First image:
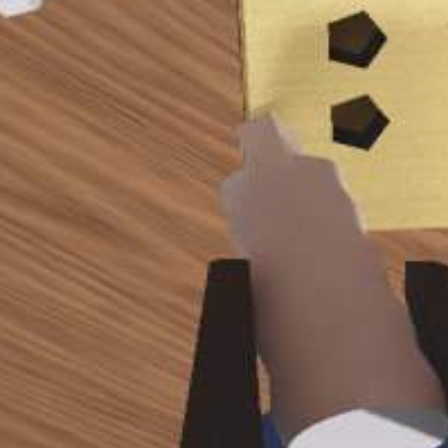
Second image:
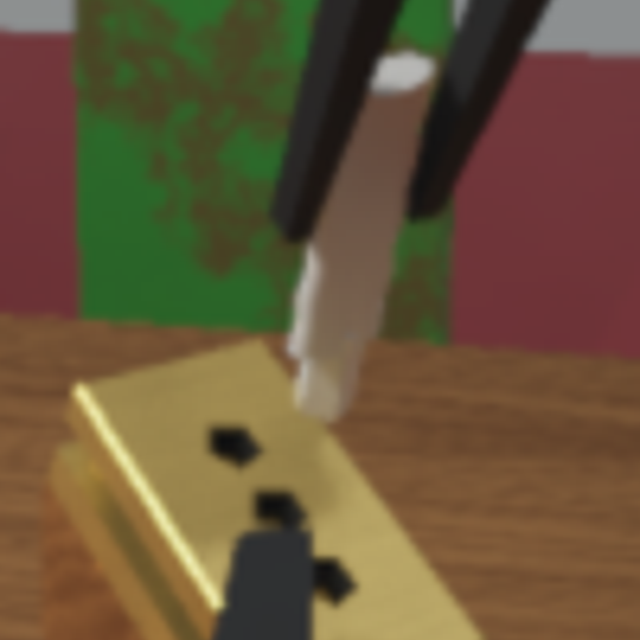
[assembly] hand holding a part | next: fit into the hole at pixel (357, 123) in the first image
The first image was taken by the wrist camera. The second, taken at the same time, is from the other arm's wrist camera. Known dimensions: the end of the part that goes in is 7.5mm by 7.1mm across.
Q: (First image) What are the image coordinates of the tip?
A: [264, 136]

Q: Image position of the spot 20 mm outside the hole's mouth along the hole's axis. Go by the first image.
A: [381, 190]

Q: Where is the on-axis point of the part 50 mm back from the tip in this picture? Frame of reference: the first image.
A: [360, 411]

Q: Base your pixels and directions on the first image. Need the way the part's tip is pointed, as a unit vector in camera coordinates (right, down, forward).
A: [-0.05, -0.29, 0.95]

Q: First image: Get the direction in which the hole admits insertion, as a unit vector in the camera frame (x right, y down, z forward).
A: [0.06, -0.23, 0.97]

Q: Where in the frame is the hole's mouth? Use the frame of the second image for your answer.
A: [233, 445]

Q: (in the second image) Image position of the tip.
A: [322, 402]

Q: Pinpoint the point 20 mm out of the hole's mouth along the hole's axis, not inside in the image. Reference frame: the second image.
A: [273, 334]

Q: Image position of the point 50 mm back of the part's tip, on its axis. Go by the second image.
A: [383, 97]

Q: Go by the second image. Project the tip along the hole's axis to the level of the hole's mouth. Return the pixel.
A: [312, 426]

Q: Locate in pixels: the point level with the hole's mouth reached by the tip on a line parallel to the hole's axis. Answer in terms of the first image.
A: [262, 123]

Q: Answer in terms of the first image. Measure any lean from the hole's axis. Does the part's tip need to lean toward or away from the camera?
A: It needs to lean away from the camera.

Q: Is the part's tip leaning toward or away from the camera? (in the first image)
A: It's leaning toward the camera.

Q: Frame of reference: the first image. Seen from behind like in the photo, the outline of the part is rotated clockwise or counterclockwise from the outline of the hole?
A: counterclockwise

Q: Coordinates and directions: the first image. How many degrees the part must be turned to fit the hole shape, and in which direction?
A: 6° clockwise

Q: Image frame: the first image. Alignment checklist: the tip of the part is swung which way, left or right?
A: left
